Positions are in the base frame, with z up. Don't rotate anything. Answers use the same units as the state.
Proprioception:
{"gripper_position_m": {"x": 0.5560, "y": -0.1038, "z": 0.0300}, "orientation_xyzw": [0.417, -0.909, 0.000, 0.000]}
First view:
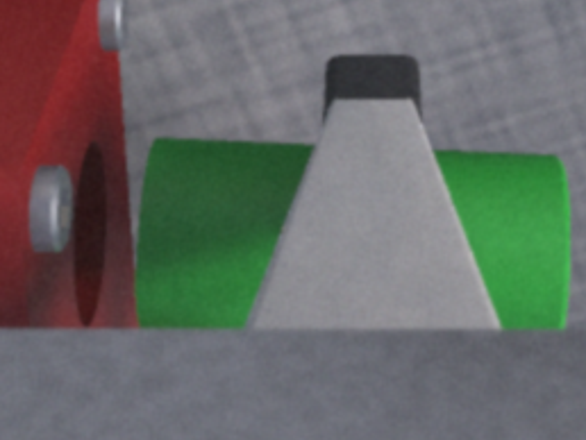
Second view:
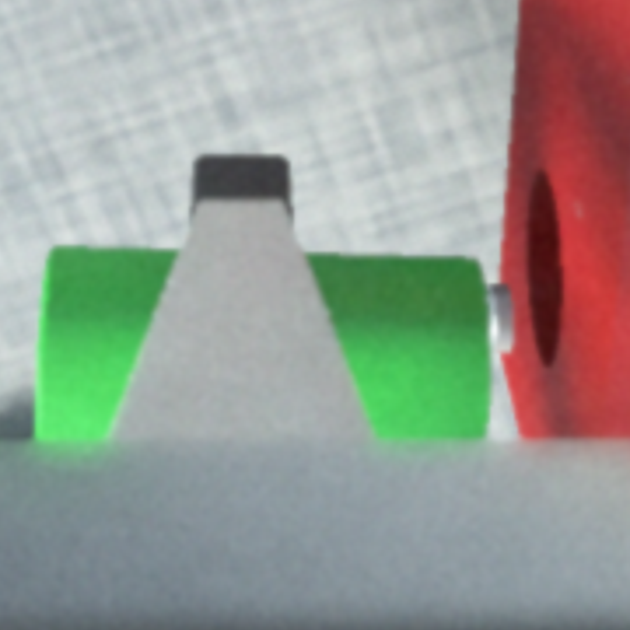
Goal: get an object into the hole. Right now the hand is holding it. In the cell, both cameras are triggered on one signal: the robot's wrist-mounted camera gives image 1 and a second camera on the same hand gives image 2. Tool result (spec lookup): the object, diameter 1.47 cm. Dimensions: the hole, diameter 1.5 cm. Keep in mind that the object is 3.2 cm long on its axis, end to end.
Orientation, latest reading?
[0.417, -0.909, 0.000, 0.000]

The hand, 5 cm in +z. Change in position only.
{"x": 0.0000, "y": 0.0000, "z": 0.0500}
